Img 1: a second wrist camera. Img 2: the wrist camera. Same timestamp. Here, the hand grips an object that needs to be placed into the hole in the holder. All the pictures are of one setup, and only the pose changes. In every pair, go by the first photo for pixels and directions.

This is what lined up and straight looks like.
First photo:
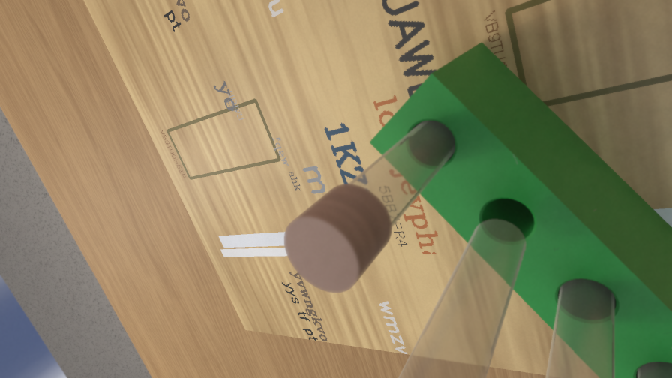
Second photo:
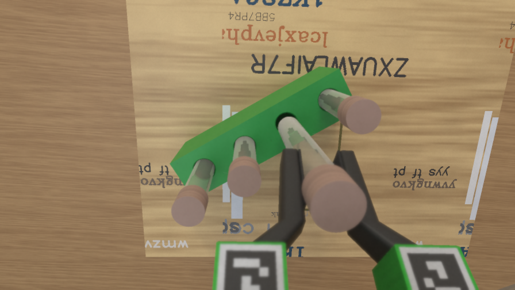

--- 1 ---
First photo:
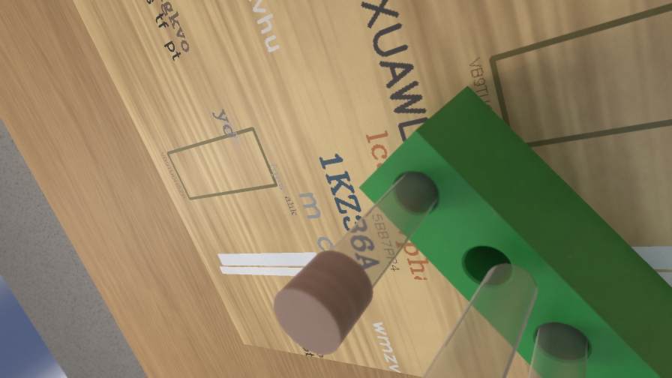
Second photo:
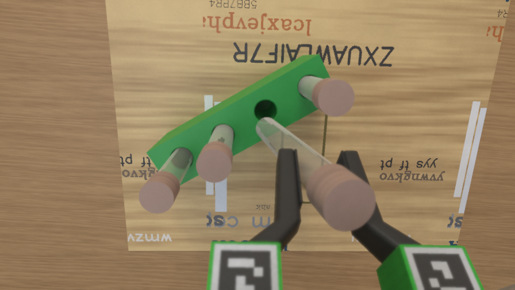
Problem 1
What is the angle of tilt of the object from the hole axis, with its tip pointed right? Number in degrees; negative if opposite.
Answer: 4

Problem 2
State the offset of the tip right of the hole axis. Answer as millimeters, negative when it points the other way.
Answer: 6.9

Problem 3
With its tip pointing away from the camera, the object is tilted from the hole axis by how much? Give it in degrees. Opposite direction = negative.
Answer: 8

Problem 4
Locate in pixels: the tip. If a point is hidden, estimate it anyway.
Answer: (511, 284)

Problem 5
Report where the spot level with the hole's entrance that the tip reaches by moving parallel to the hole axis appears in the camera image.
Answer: (517, 266)

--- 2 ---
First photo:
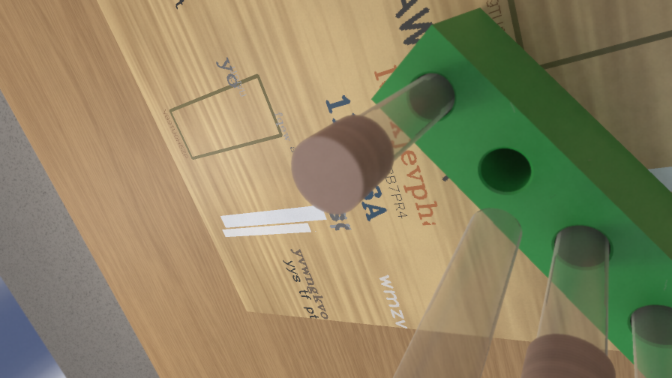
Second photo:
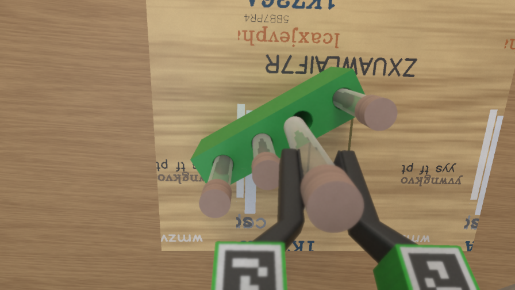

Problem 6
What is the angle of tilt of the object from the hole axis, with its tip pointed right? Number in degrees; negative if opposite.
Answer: -1

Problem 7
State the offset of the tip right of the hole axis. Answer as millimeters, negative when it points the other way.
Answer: 3.8

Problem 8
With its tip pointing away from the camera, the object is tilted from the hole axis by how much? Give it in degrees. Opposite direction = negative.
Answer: -2

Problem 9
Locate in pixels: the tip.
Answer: (495, 227)

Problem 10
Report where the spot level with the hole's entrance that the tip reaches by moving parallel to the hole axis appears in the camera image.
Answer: (509, 196)
